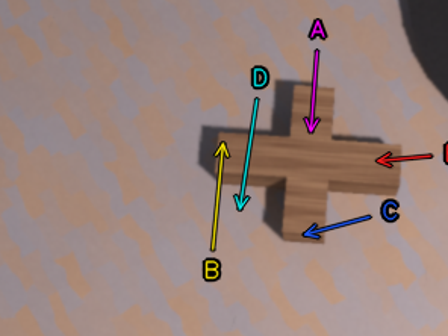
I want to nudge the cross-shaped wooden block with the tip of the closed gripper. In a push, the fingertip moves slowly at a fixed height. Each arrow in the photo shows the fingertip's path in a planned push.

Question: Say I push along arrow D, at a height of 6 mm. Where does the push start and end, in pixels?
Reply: From [256, 99] to [239, 208]

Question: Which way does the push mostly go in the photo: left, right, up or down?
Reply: down

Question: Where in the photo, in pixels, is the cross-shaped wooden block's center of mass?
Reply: [309, 165]

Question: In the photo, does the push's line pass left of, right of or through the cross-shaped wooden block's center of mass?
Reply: Left of it

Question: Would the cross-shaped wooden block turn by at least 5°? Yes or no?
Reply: Yes
